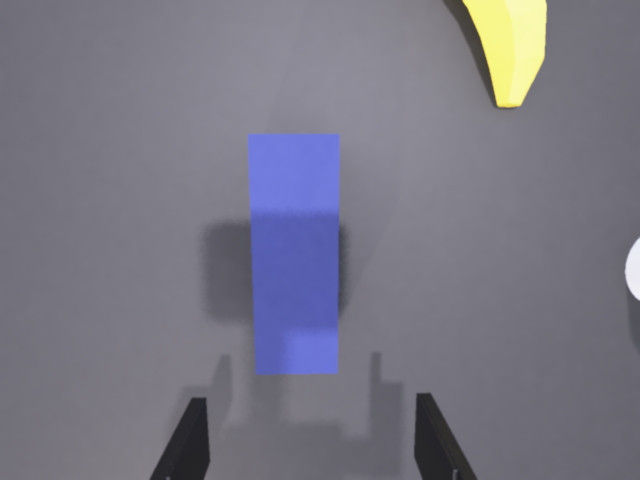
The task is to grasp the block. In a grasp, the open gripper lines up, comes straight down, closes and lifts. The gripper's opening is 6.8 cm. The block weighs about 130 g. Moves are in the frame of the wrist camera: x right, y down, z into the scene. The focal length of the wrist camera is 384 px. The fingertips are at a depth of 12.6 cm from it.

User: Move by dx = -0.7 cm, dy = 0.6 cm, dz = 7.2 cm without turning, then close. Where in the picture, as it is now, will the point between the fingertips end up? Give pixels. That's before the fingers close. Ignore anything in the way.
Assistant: [302, 371]

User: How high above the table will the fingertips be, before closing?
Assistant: 1.1 cm

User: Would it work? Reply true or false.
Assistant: false

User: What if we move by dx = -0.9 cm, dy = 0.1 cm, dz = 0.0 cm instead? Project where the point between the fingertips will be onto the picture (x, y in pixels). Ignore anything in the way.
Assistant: [285, 429]
